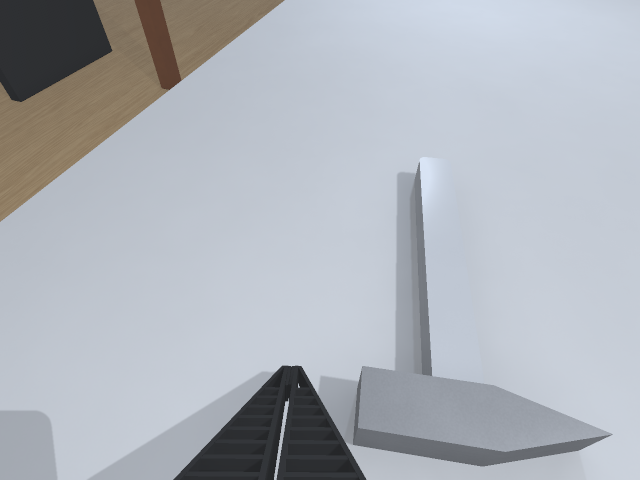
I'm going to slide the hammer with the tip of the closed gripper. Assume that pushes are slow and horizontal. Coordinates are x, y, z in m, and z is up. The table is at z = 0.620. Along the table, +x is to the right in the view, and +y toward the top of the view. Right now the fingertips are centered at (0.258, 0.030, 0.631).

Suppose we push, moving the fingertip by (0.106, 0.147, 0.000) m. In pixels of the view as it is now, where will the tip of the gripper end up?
(456, 164)

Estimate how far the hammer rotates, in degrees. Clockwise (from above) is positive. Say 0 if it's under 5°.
13

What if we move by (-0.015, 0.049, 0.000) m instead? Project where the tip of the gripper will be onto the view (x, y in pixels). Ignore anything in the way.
(266, 277)

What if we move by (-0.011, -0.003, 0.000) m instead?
(264, 381)

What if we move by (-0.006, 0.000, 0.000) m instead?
(277, 373)

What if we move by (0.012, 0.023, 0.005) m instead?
(320, 318)
